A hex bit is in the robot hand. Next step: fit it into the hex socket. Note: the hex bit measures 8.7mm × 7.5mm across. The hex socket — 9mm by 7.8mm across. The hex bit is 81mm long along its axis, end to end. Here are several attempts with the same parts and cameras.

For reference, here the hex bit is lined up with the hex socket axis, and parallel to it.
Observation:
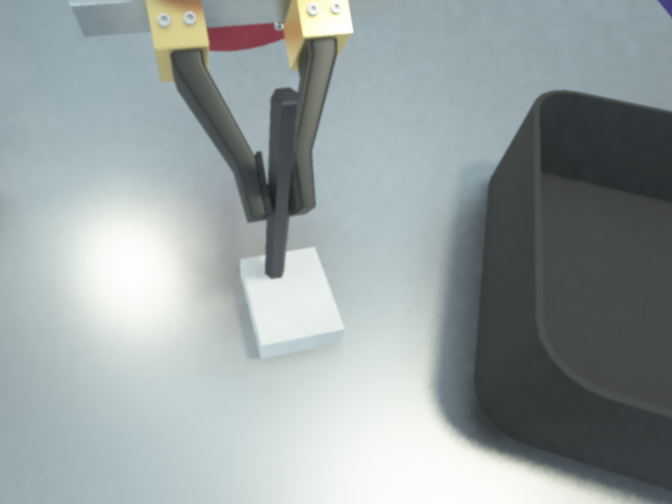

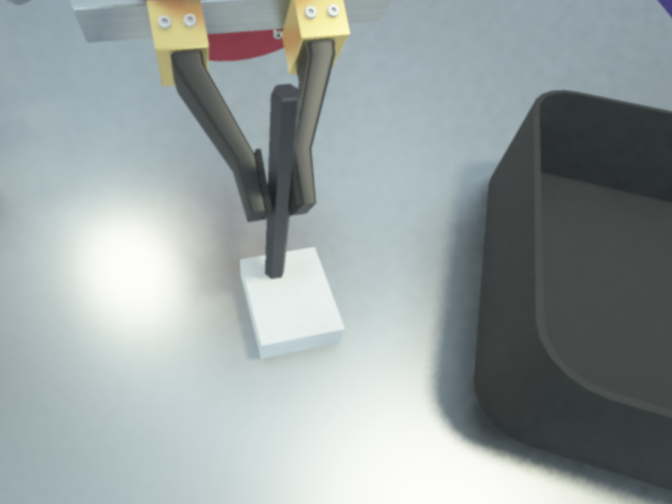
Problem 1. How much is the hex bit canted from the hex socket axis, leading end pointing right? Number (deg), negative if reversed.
0
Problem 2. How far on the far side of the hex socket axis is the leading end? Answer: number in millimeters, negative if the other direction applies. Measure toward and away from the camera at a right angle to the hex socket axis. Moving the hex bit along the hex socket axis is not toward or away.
-0.1
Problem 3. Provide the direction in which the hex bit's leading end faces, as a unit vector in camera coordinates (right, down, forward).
[-0.04, 0.56, 0.83]
